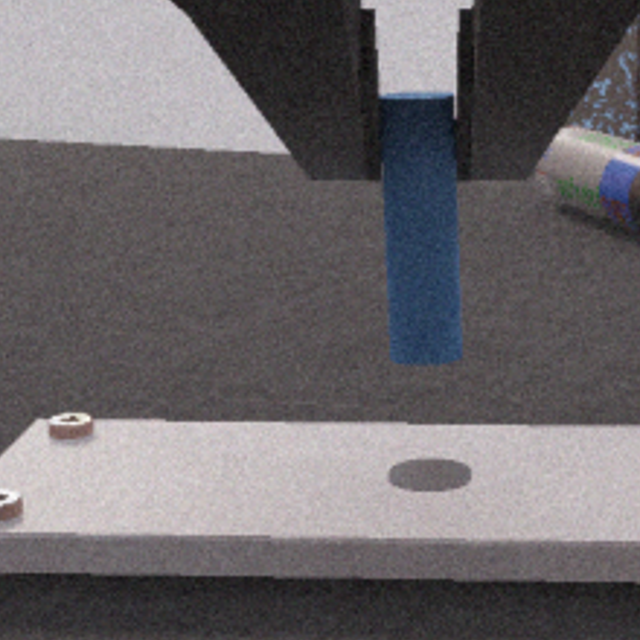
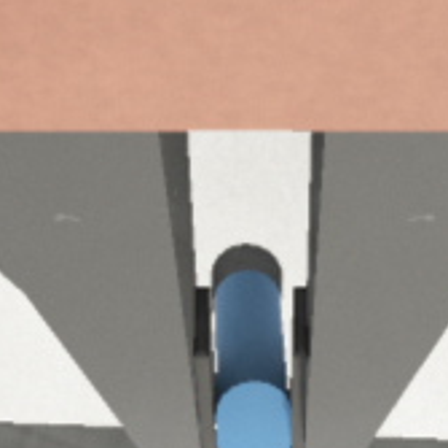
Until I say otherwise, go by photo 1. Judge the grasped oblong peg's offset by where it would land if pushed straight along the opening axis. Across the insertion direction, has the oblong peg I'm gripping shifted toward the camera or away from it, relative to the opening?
It has shifted toward the camera.
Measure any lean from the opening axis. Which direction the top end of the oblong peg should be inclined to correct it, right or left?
It should be inclined to the right.
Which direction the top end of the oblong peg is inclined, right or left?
It is inclined to the left.
